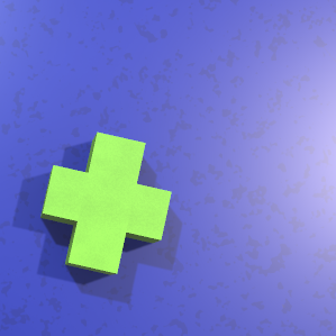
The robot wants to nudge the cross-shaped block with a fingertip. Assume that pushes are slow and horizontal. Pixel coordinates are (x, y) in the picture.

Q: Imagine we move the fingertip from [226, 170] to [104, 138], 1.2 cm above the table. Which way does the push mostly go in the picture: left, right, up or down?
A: left

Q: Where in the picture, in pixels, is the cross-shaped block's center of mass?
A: [104, 205]

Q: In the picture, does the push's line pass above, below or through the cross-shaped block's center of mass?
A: Above it

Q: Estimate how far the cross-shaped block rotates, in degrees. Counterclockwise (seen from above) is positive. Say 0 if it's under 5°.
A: 29
